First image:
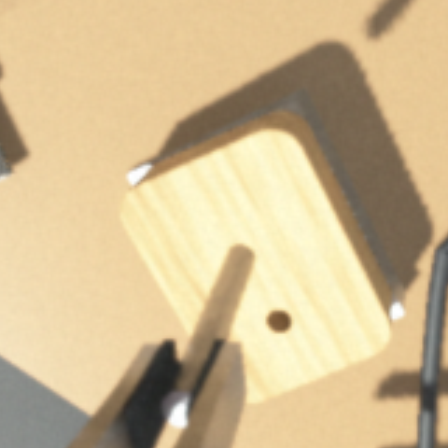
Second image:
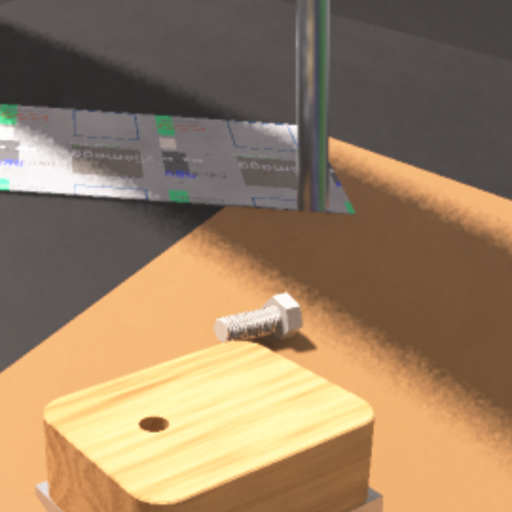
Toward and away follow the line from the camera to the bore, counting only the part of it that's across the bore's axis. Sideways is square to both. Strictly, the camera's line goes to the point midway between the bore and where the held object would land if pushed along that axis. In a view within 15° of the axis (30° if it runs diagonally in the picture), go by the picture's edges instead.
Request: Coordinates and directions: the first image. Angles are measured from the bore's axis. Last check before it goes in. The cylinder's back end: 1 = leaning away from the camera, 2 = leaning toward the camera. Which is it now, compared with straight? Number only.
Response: 1
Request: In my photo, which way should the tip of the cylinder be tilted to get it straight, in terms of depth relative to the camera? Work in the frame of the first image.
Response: Away from the camera
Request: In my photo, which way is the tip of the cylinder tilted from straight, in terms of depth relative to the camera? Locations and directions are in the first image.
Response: Toward the camera
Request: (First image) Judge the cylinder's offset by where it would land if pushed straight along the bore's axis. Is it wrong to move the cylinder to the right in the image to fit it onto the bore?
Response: No
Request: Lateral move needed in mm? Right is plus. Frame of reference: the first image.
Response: 13.6 mm
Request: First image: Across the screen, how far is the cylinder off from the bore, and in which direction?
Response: 13.6 mm to the left
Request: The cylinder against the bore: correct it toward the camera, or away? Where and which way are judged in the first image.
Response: away
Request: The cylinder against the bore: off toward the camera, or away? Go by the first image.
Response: toward the camera
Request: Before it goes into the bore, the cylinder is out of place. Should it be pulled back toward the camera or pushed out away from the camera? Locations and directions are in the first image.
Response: Pushed out
